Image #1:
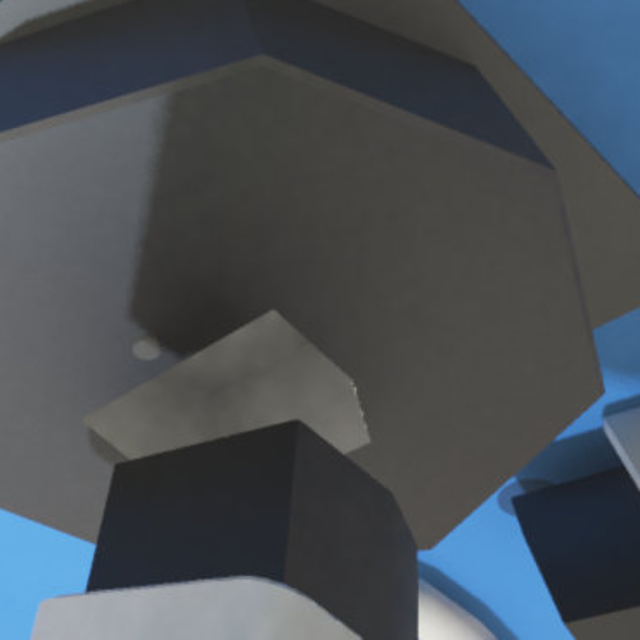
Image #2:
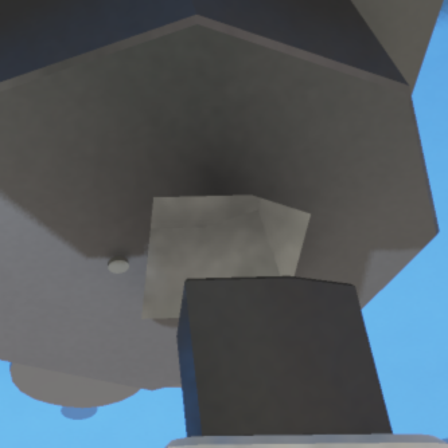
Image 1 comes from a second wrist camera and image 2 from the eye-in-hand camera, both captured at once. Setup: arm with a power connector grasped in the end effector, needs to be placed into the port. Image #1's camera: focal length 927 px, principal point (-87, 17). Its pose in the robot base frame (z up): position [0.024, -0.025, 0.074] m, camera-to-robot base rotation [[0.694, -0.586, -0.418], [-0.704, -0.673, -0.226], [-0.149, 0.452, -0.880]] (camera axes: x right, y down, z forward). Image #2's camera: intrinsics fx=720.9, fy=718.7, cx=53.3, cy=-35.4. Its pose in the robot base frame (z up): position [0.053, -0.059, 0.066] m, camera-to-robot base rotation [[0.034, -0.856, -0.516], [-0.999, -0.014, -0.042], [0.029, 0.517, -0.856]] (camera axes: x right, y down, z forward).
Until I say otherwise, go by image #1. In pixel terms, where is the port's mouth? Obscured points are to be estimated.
(236, 422)
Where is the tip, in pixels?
(271, 496)
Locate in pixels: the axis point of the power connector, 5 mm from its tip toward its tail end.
(263, 568)
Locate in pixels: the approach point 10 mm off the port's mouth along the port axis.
(260, 548)
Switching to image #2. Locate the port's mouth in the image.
(223, 260)
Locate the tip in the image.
(258, 306)
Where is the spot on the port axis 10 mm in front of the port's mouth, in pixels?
(250, 362)
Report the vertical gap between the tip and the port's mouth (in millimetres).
5.2
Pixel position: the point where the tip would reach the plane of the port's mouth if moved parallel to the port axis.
(244, 257)
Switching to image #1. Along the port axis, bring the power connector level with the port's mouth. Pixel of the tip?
(258, 435)
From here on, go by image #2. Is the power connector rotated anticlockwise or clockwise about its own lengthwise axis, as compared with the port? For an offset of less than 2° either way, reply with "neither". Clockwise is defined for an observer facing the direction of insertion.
Anticlockwise
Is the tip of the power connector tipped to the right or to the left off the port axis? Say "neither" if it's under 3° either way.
Right
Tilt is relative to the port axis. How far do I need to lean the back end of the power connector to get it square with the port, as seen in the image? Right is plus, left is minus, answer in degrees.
7°
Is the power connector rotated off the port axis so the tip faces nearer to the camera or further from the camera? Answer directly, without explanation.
Nearer
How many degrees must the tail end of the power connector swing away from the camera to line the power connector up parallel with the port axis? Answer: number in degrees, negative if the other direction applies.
-17
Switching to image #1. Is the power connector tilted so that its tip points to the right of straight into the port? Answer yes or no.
yes
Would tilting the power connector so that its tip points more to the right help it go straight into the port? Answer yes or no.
no
